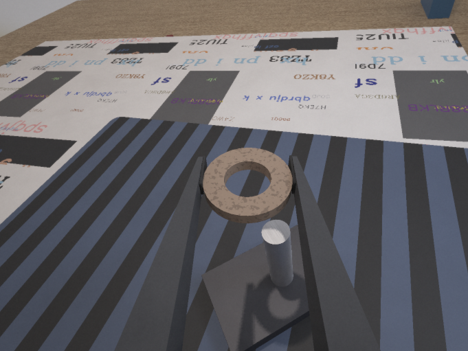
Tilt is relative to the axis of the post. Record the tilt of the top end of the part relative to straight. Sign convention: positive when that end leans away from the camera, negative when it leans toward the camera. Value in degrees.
-3.1°
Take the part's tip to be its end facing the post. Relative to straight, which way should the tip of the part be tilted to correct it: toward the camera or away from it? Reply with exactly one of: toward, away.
toward
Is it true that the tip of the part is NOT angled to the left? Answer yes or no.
no
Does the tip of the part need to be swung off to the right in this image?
Yes.
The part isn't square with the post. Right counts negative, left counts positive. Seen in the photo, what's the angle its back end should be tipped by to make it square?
6.5°
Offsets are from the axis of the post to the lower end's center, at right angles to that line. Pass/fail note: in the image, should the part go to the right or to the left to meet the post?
To the right
